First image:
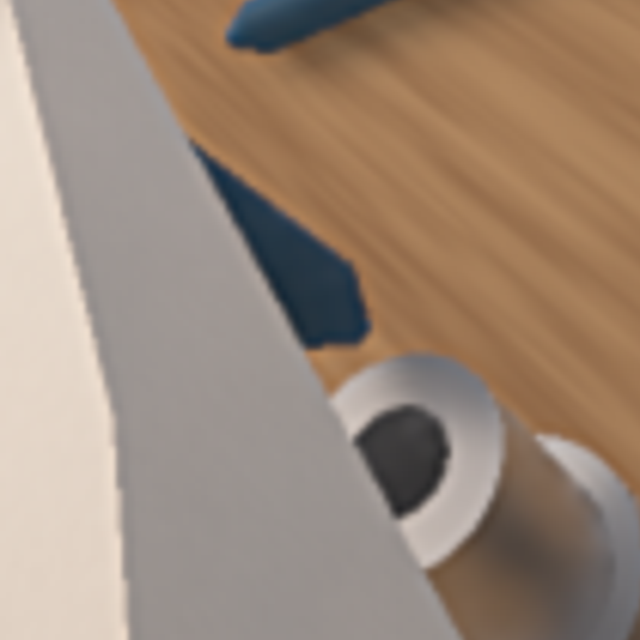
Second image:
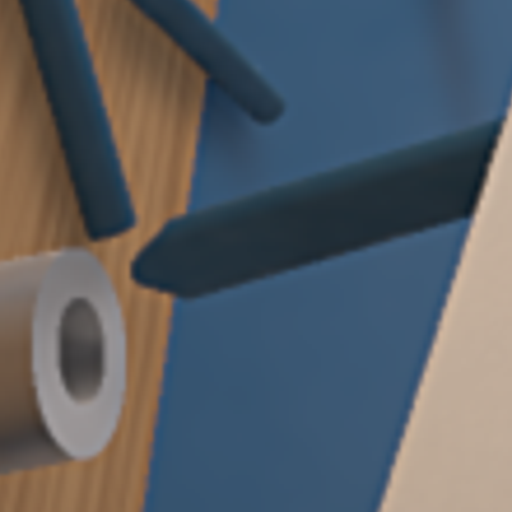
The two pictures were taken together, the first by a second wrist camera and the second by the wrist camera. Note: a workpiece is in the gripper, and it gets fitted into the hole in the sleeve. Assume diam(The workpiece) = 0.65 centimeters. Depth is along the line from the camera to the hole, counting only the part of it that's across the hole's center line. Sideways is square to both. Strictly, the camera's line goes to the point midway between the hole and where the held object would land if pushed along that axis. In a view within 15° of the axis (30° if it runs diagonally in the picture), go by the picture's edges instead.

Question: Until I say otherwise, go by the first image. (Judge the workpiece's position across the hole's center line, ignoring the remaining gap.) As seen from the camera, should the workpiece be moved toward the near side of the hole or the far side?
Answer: near

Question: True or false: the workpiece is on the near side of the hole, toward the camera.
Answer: False
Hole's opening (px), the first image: (395, 462)
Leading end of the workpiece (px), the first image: (357, 330)
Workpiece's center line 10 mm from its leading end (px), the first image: (256, 255)
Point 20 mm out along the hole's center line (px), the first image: (207, 277)
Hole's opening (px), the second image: (82, 350)
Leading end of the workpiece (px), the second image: (136, 271)
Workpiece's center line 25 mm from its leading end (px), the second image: (433, 183)
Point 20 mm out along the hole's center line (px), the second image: (349, 298)
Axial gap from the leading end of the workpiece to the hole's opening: 1 mm
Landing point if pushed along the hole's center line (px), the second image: (122, 274)
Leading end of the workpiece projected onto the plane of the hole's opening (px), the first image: (367, 340)
